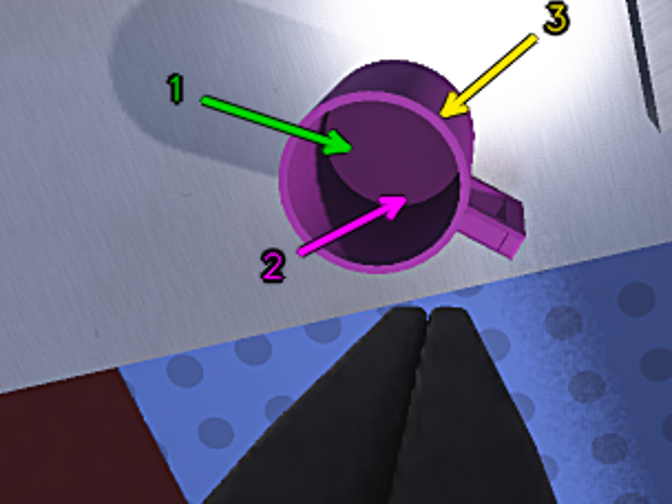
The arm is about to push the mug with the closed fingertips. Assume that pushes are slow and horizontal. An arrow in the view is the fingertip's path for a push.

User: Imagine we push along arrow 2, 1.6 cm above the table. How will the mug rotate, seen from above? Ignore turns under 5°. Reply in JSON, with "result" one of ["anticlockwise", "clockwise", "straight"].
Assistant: {"result": "anticlockwise"}
